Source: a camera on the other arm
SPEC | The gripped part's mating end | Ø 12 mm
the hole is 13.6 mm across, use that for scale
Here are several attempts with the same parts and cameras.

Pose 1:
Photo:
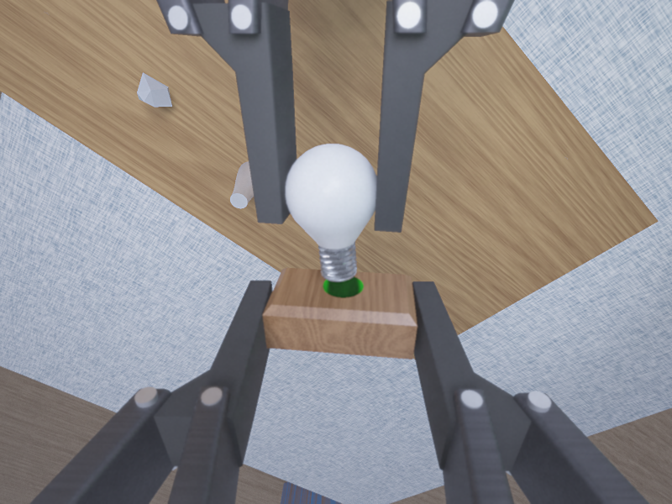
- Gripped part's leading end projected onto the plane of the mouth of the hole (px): (339, 284)

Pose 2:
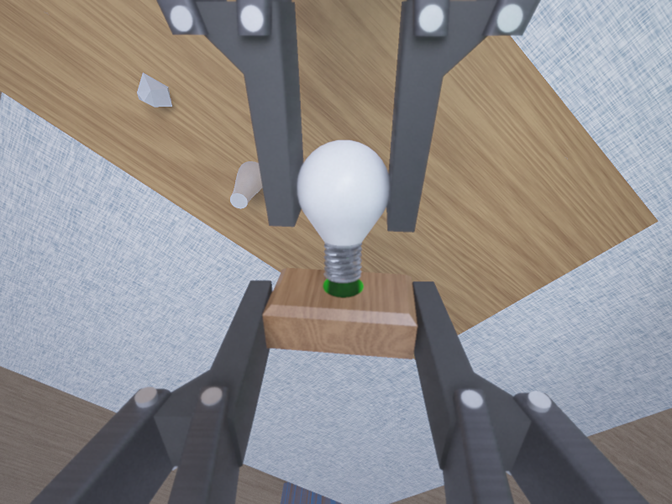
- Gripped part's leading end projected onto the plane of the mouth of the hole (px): (342, 291)

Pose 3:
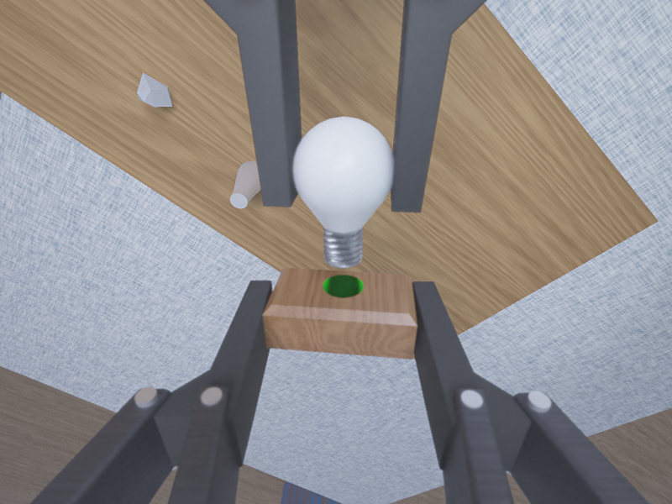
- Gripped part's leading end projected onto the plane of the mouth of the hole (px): (342, 292)

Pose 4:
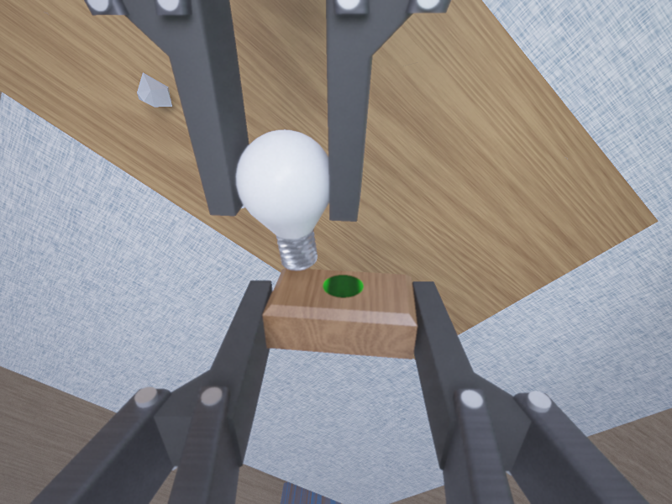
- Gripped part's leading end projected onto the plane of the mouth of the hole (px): (301, 283)

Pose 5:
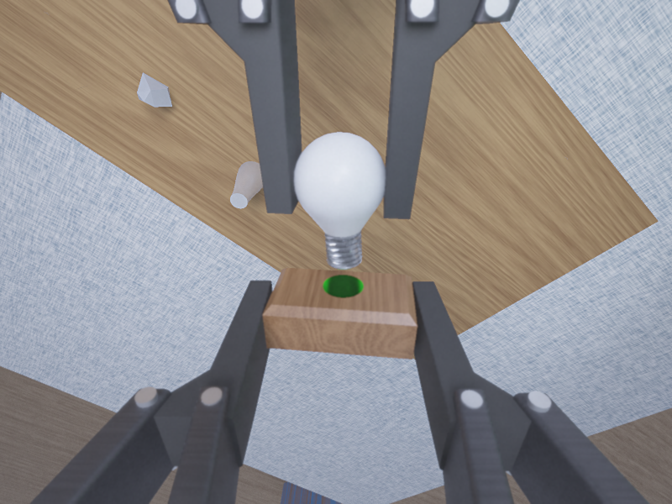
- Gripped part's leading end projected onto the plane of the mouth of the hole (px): (344, 278)

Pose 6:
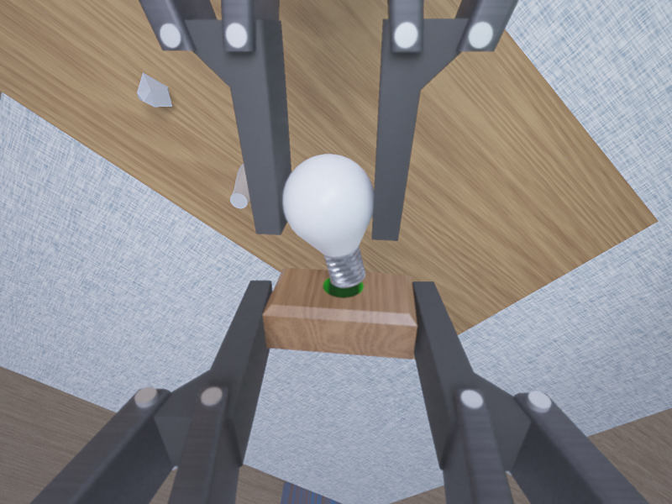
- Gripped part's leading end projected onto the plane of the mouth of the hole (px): (348, 283)

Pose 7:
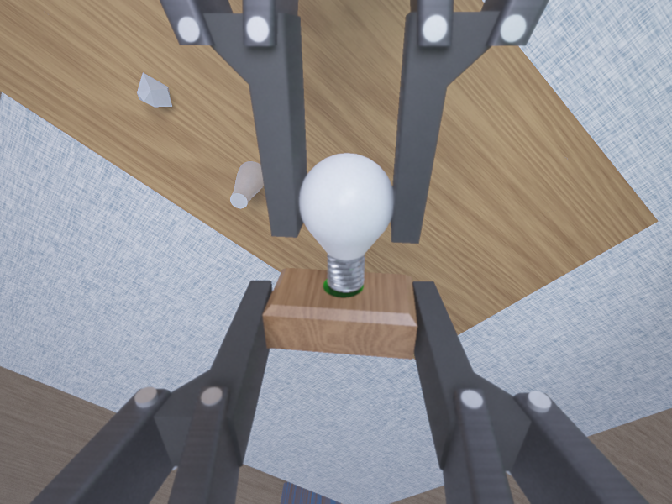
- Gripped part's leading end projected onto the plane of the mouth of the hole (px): (345, 289)

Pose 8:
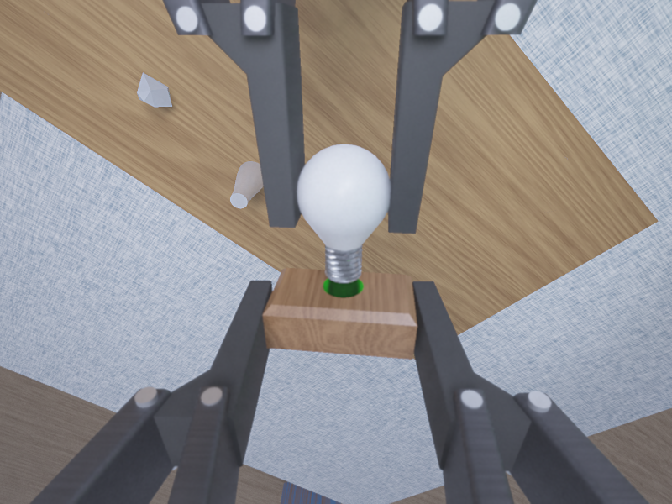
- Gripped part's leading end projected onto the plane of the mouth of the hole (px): (343, 285)
